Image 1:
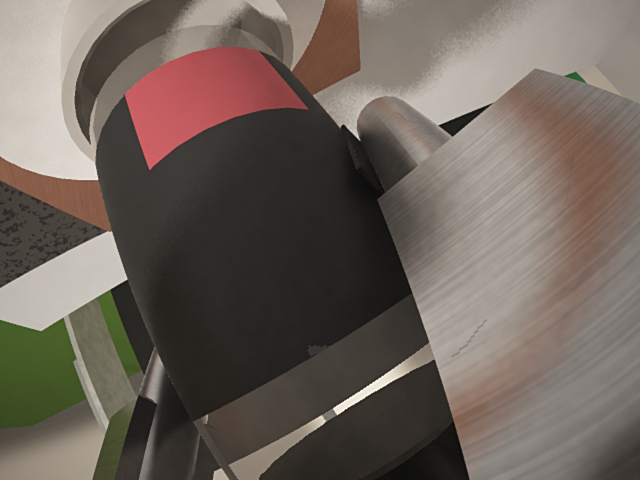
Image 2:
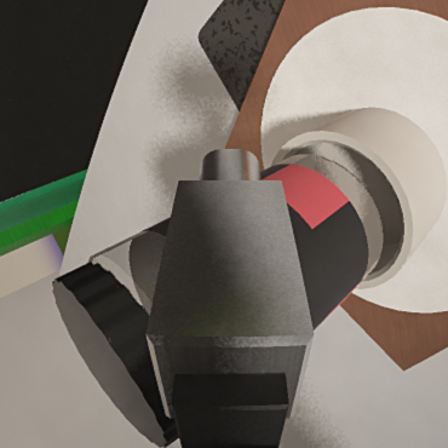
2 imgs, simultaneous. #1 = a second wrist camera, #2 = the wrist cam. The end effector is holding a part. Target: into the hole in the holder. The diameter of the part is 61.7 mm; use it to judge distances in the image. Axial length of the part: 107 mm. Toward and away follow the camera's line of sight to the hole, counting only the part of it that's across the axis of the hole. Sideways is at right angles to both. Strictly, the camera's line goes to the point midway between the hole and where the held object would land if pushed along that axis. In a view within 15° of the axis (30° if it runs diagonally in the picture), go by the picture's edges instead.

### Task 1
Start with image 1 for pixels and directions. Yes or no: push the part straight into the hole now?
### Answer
No. Shift the part 2 mm right. Then push it straight in.
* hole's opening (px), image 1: [185, 89]
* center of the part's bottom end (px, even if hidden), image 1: [189, 114]
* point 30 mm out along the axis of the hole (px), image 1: [218, 151]
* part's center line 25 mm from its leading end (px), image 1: [219, 172]
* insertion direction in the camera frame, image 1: [-0.52, -0.80, 0.28]
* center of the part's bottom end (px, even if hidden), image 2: [321, 220]
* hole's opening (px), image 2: [332, 215]
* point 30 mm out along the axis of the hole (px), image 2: [292, 245]
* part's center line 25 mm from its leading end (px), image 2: [285, 247]
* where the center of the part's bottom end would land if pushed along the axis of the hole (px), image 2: [334, 210]
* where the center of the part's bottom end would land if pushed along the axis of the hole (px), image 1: [179, 95]
